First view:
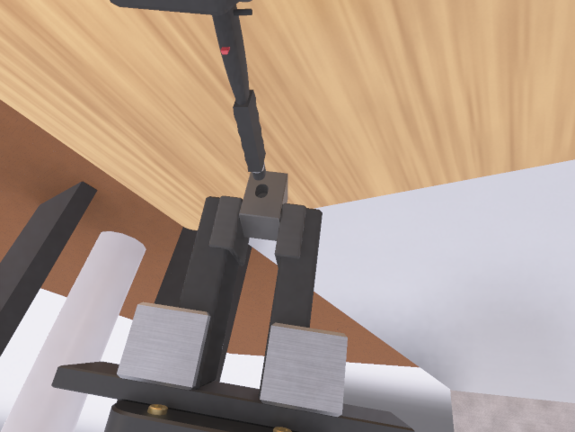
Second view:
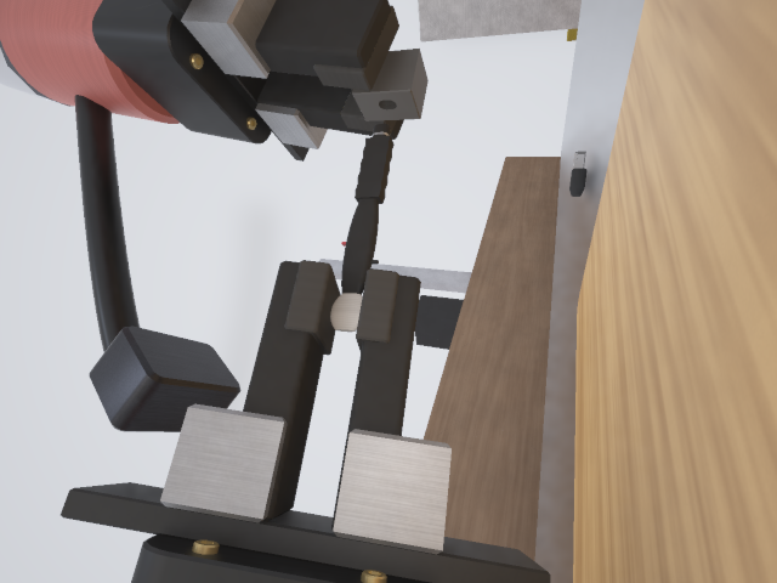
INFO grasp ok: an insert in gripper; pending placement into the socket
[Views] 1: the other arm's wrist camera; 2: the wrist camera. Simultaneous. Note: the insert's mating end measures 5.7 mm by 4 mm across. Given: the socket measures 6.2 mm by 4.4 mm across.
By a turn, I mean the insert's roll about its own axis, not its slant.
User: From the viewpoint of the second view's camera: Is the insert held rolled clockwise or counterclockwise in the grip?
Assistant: counterclockwise
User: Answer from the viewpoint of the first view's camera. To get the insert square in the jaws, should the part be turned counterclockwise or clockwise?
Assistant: clockwise
